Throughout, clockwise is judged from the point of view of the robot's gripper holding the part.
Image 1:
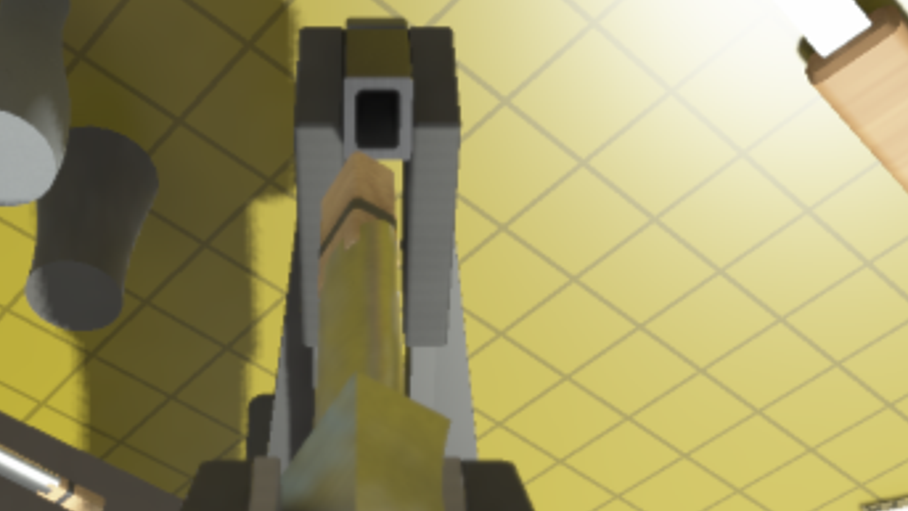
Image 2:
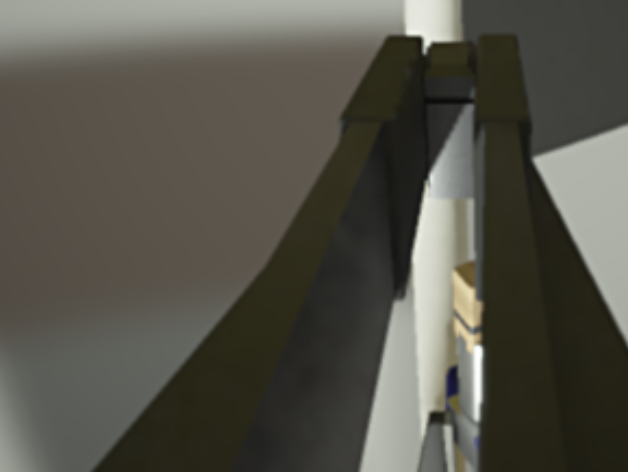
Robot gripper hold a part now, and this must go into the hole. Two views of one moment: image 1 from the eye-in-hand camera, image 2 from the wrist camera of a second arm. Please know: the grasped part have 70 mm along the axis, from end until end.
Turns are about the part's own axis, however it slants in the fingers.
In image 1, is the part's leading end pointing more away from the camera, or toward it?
Away
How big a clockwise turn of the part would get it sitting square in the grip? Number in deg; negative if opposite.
-31.1
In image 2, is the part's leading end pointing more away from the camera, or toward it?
Toward
